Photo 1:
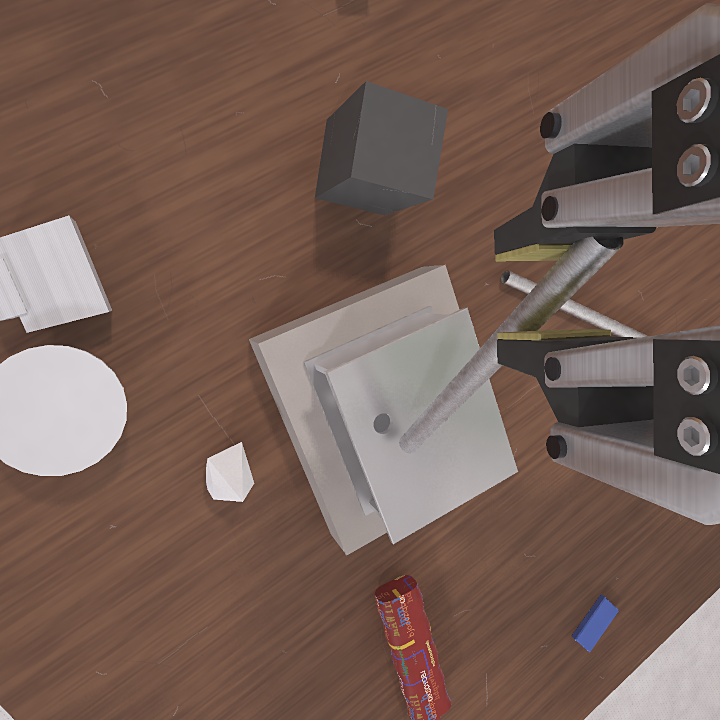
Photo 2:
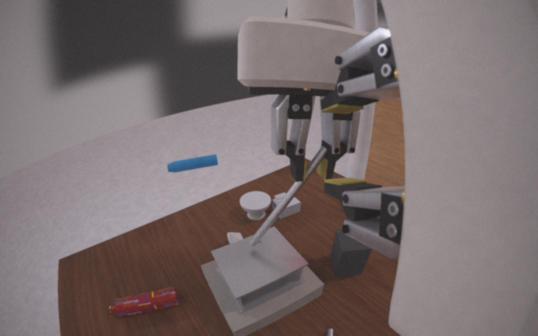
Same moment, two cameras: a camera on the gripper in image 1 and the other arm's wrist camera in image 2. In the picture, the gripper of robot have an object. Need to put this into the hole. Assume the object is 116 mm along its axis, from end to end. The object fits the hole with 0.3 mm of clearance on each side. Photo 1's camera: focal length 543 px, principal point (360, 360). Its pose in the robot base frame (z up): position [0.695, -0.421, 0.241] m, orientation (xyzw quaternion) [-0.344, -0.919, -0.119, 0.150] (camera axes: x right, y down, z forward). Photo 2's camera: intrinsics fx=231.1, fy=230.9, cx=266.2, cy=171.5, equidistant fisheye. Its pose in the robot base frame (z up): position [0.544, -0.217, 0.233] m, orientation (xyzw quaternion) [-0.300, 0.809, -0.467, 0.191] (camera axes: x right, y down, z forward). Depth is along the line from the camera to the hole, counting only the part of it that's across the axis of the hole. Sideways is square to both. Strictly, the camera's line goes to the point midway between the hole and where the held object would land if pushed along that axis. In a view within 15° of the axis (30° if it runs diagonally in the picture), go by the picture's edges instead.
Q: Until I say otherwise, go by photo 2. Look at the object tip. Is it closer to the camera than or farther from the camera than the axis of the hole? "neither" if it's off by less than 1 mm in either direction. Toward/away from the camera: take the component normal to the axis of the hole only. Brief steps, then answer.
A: Photo 2: tip at (252, 243), hole at (258, 242)
Photo 1: tip at (408, 443), hole at (383, 423)
Let g be the gap along the axis, d the offset away from photo 2's camera, and s the offset to the right in photo 2
s ≈ -6.3 mm
In photo 2 it looks -0.3 mm out along the axis: 0.68 g + 0.73 d + 0.01 s = -0.3
In photo 1 it looks 11.9 mm out along the axis: 0.45 g - 0.78 d - 0.43 s = 11.9
Solving: g = 7.6 mm, d = -7.4 mm
Final answer: Closer

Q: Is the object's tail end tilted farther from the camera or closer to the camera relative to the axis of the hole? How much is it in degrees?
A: Farther, 4°

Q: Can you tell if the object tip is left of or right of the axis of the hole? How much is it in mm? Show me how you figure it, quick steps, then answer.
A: Tip at (252, 243), hole at (258, 242)
Gap along the axis ≈ 7.6 mm
Pushed straight in, it lands at (252, 248)
Its miss has a component of 6.1 px left
Scale that way ≈ 0.98 px/mm
Offset = 6.1 / 0.98 = 6.2 mm
Final answer: Left, 6.2 mm
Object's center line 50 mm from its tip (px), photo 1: (464, 384)
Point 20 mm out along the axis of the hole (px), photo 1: (406, 436)
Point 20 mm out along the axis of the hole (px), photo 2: (257, 229)
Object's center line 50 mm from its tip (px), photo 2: (281, 207)
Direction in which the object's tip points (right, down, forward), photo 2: [-0.55, 0.78, 0.30]
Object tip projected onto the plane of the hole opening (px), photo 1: (399, 438)

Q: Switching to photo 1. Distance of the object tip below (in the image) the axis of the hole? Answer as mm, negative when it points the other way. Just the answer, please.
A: 1.8
